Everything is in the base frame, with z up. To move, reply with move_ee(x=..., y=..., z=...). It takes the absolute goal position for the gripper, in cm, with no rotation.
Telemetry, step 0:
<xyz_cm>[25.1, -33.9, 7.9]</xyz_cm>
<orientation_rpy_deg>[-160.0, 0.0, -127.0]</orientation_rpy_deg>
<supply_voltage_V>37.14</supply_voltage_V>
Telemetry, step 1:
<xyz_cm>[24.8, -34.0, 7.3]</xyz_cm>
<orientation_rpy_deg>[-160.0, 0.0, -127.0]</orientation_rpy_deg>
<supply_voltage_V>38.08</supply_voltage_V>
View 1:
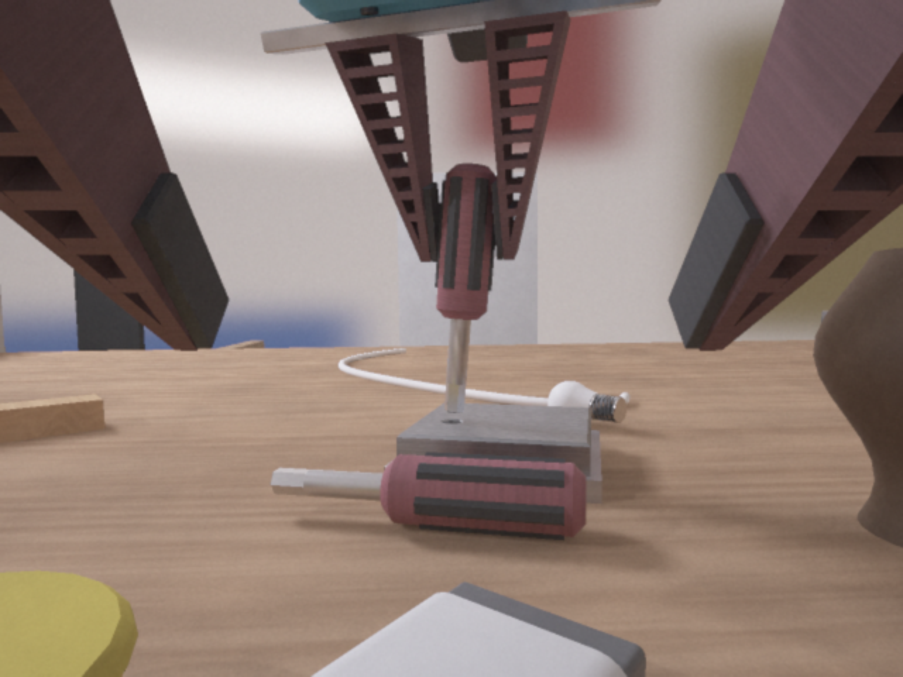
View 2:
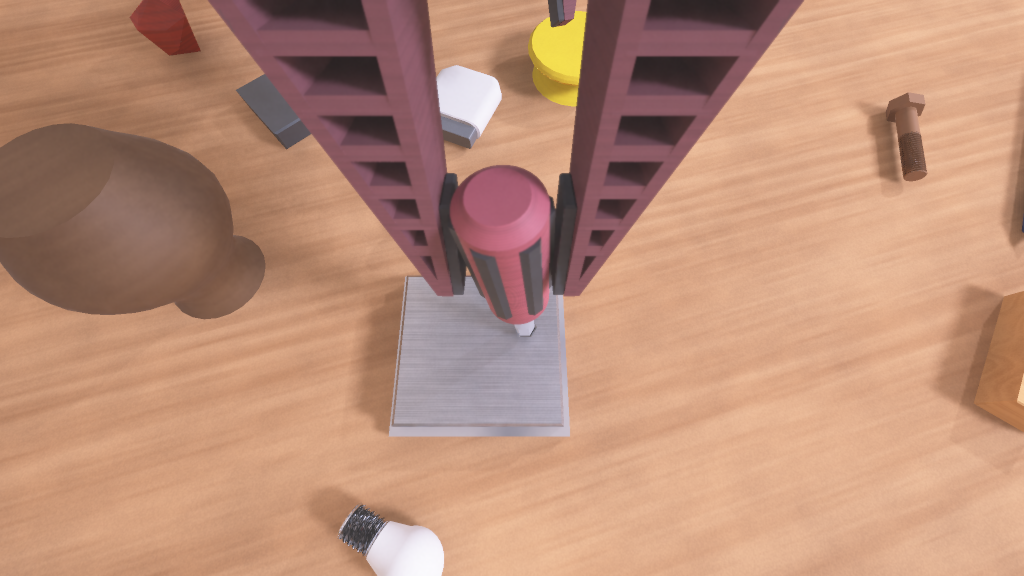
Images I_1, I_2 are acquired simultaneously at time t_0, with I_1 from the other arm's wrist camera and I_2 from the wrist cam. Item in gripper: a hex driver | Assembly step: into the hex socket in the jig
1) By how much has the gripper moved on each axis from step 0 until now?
[-0.3, -0.1, -0.6]

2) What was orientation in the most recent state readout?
[-160.0, 0.0, -127.0]
